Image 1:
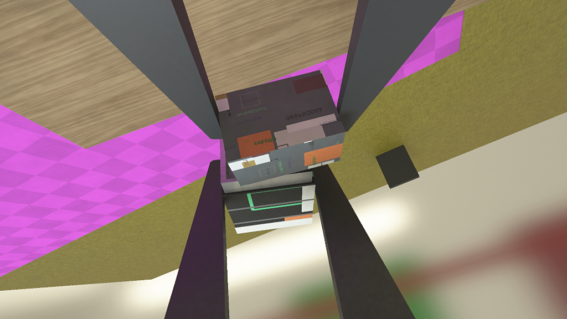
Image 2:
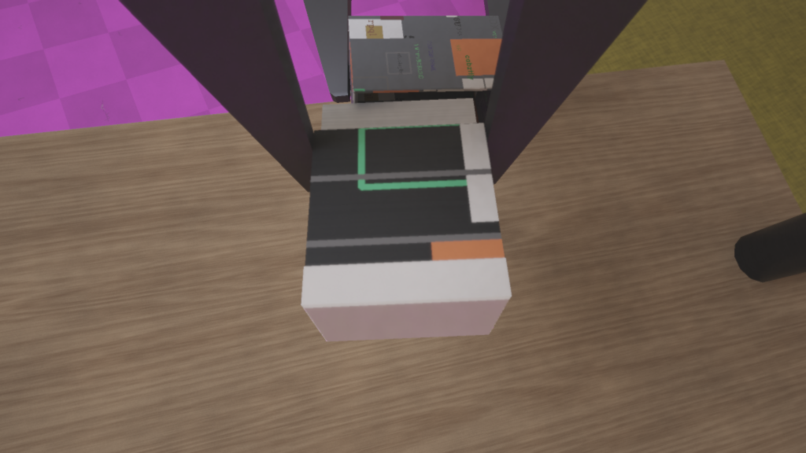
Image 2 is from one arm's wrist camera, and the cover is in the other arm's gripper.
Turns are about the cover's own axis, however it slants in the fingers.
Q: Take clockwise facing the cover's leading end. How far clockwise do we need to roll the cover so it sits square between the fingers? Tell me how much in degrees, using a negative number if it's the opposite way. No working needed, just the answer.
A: -10.9
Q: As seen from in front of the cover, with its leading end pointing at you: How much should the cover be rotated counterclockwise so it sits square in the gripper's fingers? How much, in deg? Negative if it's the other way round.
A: 10.9
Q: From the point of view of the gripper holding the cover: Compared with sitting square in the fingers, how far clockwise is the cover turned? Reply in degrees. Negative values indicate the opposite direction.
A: -10.9
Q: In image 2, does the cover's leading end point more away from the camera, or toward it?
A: toward
